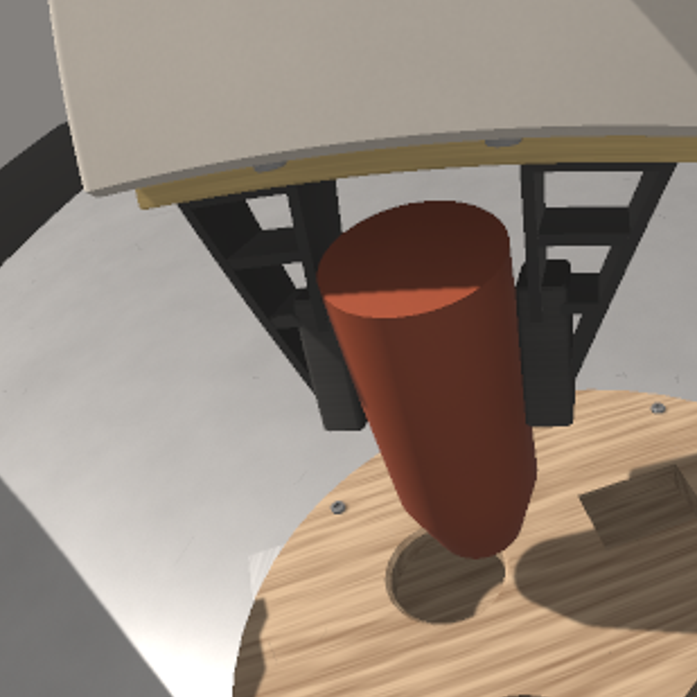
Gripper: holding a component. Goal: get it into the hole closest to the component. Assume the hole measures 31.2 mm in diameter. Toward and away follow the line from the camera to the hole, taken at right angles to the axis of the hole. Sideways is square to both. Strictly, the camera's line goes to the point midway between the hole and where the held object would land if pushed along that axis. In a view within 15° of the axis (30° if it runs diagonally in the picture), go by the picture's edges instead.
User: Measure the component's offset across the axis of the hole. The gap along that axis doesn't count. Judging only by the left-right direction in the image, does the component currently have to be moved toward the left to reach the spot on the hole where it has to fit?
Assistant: Yes
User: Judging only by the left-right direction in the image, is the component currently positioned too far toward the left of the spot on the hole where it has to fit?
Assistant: No
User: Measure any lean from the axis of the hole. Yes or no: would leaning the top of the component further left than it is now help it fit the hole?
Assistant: no
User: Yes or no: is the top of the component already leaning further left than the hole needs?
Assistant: yes
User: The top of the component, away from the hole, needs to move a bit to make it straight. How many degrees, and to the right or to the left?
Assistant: 2° to the right
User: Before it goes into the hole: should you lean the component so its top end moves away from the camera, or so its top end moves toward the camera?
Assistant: away
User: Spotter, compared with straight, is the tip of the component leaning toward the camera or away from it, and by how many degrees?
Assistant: Away from the camera, 6°
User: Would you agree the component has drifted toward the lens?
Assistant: Yes
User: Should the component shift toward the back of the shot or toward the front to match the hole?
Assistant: Toward the back
